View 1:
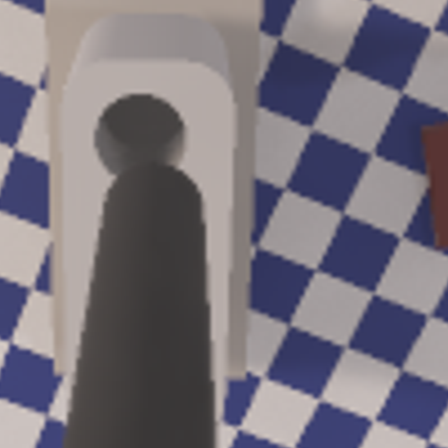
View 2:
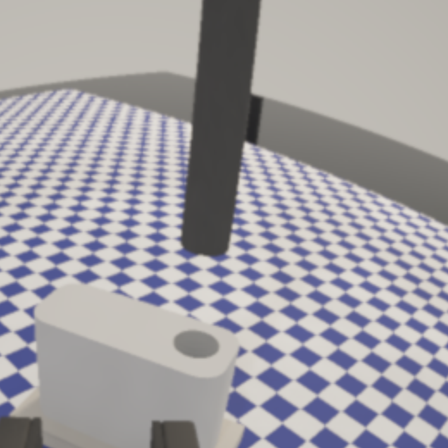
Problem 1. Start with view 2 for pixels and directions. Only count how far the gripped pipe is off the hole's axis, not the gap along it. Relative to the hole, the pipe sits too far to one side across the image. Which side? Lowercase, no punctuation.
left
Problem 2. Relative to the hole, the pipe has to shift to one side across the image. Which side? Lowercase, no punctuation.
right
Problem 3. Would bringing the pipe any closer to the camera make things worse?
Yes
